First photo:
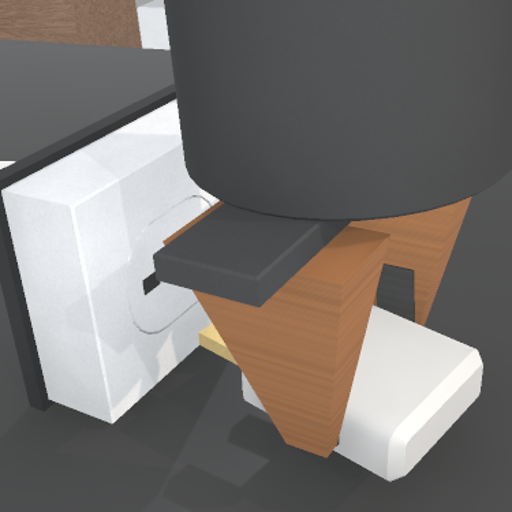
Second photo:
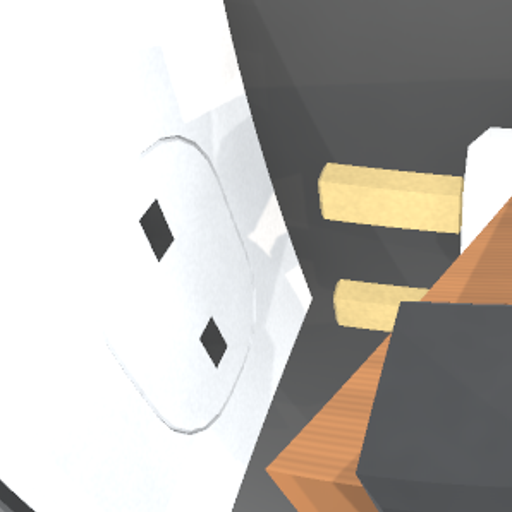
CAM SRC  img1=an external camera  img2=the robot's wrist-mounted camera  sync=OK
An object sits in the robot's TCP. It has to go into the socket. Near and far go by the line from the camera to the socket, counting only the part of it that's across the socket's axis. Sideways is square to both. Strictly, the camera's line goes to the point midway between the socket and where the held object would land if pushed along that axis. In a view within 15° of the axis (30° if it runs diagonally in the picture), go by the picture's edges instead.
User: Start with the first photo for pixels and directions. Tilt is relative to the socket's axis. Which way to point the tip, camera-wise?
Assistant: Toward the camera.
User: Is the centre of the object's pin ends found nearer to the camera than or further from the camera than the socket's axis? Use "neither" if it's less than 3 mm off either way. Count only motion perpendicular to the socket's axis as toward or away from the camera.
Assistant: further
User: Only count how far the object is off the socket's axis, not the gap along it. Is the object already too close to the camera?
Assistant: No
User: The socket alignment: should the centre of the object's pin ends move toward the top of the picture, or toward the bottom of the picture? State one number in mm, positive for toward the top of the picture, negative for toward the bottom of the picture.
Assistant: 9
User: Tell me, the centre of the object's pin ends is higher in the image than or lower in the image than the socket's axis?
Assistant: lower
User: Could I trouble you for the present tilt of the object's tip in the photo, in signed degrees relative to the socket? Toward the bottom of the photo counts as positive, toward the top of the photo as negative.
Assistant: -9°
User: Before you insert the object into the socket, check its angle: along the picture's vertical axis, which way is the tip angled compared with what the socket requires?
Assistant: Up
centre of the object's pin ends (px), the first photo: (233, 313)
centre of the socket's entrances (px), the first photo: (176, 263)
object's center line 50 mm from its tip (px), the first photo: (386, 388)
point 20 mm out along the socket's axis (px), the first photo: (235, 278)
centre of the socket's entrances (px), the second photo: (186, 291)
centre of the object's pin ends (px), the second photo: (329, 250)
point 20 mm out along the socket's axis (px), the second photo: (316, 309)
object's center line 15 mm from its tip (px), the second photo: (435, 262)
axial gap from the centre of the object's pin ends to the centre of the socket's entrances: 18 mm
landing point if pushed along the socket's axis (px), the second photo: (219, 239)
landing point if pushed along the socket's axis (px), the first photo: (180, 298)
